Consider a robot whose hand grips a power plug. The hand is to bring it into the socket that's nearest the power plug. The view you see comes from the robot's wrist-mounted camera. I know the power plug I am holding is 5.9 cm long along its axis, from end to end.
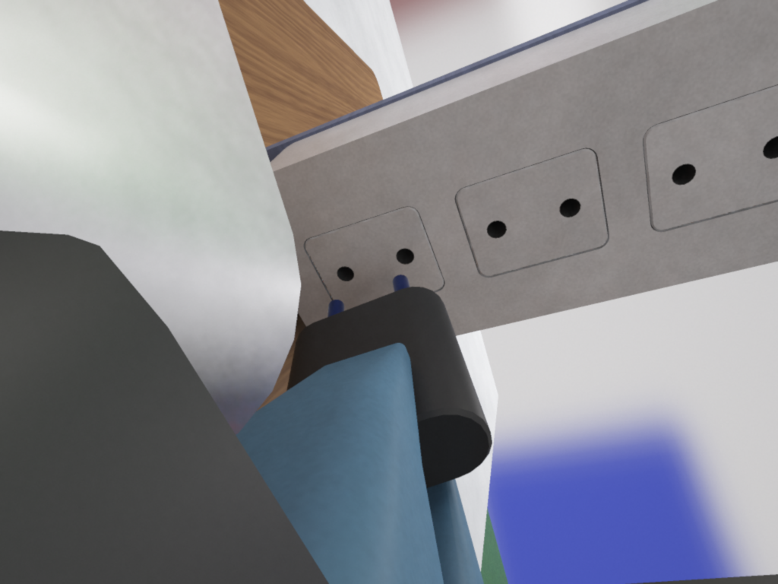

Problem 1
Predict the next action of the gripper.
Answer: Swing the power plug's back end 9 deg left and 7 deg away from the camera, pivoting on its tip. Shift the power plug 2.6 mm toward the camera. Then guide it straight in.
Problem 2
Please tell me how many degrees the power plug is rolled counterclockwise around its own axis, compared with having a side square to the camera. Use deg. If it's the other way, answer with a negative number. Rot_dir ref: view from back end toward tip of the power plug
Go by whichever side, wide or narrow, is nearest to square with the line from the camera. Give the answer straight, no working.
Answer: +19
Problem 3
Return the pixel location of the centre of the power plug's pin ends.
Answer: x=368, y=293
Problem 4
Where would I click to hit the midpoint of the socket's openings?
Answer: x=374, y=265
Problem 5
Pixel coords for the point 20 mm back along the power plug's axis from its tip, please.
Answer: x=370, y=334
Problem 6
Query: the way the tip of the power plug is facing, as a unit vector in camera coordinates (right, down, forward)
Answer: [-0.07, -0.48, 0.88]
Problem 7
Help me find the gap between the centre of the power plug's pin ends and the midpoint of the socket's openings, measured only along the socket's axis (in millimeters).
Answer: 11.0 mm
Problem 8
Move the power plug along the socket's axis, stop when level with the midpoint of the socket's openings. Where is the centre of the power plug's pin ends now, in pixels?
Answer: x=373, y=272
